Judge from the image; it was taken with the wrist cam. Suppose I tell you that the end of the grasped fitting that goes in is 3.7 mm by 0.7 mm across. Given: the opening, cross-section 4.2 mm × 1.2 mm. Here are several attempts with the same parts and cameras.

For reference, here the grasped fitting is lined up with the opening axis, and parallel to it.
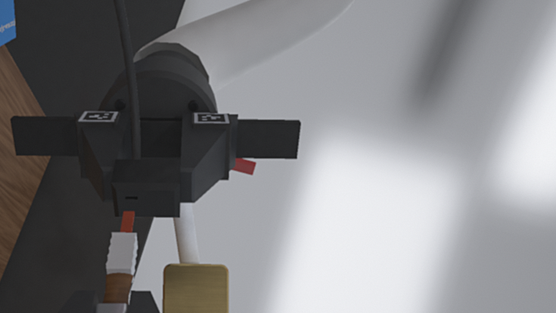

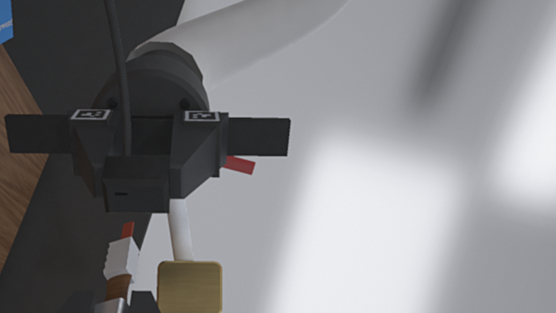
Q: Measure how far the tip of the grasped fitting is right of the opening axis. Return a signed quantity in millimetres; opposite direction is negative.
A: 4.3
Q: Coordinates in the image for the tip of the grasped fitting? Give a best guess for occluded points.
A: x=128, y=223
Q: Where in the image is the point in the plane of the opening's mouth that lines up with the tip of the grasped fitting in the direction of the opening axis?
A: x=131, y=202
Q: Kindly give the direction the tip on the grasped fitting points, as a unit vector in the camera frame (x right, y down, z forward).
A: [-0.02, -0.56, 0.83]
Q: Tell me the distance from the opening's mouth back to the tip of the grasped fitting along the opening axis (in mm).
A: 11.1

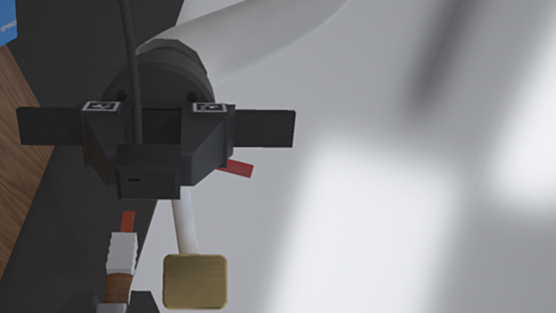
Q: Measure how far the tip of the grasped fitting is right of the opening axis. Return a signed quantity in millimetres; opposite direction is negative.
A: 0.0
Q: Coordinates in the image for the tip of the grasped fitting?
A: x=129, y=212
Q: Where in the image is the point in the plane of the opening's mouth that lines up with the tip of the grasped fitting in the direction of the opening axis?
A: x=133, y=180
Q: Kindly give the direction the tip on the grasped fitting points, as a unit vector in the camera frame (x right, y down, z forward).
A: [-0.01, -0.66, 0.75]
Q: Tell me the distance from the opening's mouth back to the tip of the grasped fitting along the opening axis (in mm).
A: 18.1

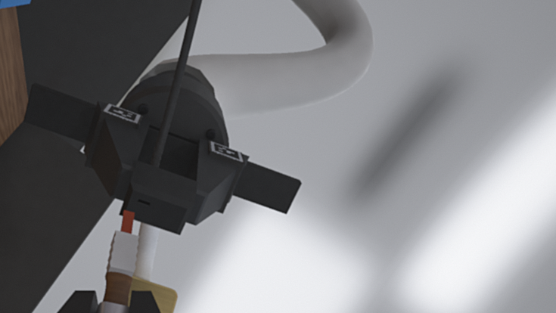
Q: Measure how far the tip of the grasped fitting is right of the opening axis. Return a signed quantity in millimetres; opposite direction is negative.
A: -3.9
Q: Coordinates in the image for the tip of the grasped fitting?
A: x=129, y=212
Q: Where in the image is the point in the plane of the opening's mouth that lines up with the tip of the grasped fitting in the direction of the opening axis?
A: x=133, y=199
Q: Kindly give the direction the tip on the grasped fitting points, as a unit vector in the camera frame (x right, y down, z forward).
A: [-0.01, -0.66, 0.75]
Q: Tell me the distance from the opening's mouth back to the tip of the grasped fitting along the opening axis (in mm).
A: 7.6
